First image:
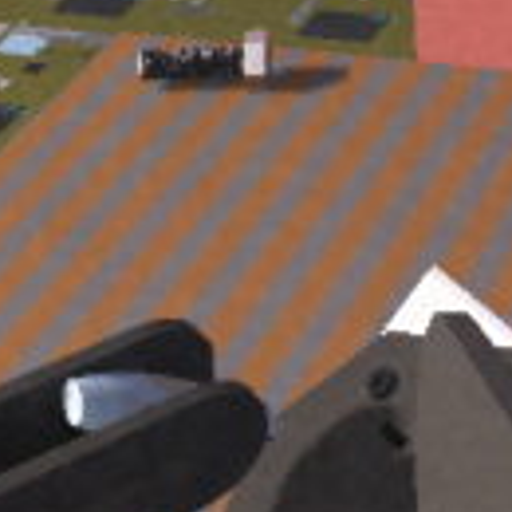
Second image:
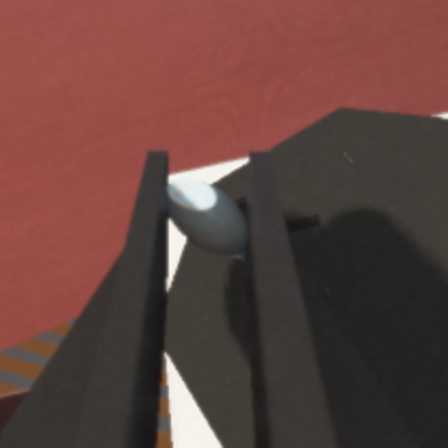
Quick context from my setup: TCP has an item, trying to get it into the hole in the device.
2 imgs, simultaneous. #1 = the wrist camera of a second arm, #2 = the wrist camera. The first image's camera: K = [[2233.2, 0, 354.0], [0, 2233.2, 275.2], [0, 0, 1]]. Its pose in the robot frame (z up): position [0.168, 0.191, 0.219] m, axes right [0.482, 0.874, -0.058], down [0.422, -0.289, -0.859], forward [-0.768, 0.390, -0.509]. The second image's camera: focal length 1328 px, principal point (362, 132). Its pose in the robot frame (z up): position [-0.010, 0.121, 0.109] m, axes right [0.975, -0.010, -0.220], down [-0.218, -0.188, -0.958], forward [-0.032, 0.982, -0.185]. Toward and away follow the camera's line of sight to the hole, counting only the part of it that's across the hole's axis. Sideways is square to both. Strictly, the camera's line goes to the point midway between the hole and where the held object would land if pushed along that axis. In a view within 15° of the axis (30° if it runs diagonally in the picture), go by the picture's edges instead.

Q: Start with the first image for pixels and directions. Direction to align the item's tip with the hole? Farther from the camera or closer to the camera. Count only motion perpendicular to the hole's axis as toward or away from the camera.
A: Closer
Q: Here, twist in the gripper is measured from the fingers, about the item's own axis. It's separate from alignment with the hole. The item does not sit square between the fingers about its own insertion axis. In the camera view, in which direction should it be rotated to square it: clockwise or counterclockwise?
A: Counterclockwise
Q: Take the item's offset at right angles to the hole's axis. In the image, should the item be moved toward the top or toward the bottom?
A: Top
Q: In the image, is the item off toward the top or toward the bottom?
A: Bottom
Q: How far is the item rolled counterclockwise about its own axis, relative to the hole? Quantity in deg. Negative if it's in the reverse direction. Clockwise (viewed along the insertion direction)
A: -31
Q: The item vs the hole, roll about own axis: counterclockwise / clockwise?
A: Clockwise
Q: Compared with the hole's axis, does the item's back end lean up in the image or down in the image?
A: Down
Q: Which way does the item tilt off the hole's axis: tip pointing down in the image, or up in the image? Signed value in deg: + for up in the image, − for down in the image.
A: 19
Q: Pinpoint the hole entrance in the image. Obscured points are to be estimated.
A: (394, 436)
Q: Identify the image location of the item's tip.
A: (271, 423)
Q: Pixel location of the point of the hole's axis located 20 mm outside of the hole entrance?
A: (283, 368)
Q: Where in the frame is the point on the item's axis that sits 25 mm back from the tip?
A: (96, 404)
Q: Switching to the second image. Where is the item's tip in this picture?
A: (228, 250)
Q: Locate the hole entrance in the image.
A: (299, 224)
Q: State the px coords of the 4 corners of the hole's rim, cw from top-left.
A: (279, 222), (318, 214), (320, 225), (280, 234)
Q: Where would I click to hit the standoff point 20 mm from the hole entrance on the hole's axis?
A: (268, 139)
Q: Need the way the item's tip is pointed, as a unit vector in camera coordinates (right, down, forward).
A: [0.04, 0.30, 0.95]
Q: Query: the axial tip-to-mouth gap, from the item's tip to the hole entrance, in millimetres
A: 9.5 mm
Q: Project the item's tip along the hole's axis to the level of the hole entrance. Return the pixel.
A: (245, 286)
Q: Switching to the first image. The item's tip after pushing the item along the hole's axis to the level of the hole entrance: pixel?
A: (323, 453)
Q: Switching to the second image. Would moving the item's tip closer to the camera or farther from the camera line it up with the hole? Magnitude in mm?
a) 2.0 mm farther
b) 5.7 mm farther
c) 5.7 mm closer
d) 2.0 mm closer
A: b
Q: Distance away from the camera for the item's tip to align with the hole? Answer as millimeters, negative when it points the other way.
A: 5.7
